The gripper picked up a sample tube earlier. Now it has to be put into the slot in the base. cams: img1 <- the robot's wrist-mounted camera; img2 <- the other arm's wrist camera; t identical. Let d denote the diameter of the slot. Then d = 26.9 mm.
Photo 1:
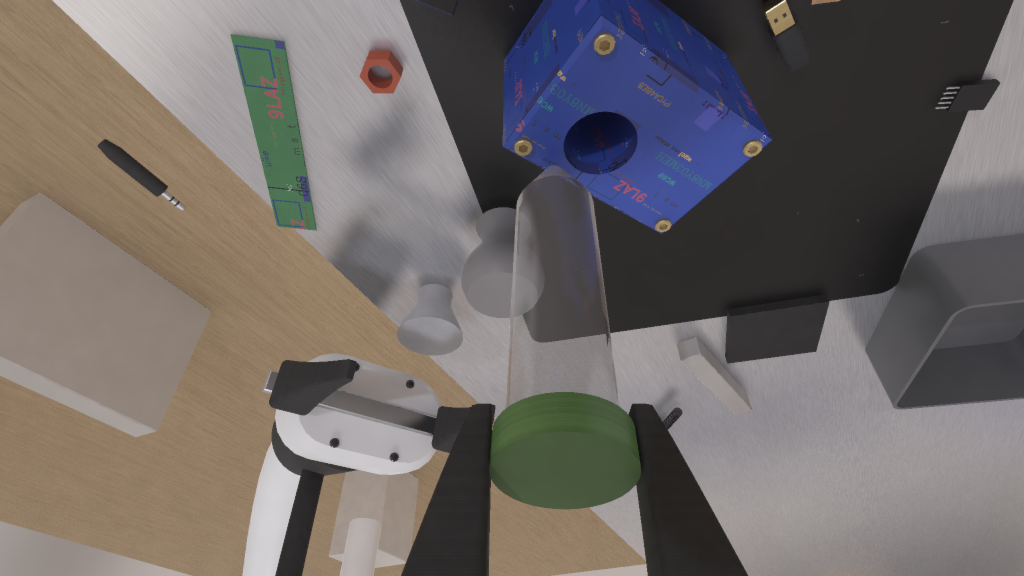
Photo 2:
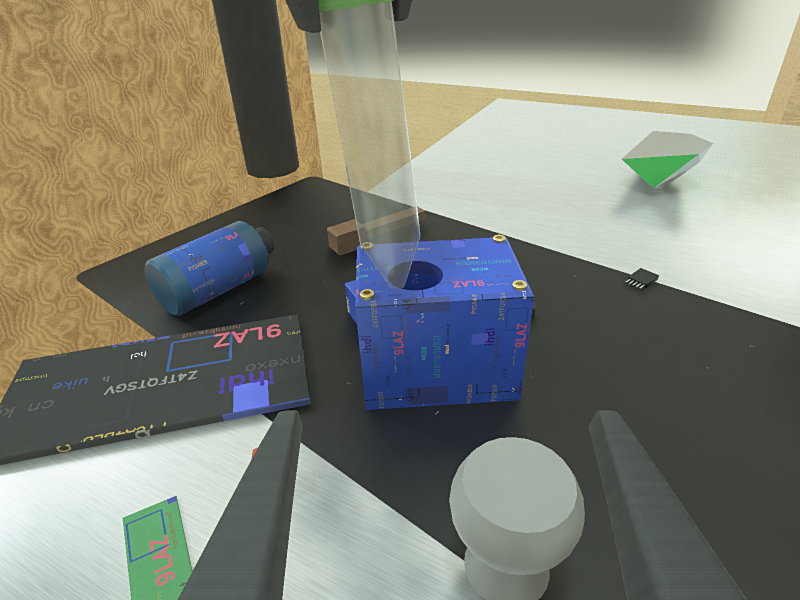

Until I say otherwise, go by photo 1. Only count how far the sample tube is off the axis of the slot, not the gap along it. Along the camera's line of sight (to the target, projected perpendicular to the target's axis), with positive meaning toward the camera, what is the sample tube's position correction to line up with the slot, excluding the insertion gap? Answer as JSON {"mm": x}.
{"mm": 5.5}
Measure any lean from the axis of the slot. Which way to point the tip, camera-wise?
Toward the camera.
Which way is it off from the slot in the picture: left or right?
Left
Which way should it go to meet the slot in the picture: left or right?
Right
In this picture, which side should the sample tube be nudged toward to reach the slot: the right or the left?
It should be nudged toward the right.
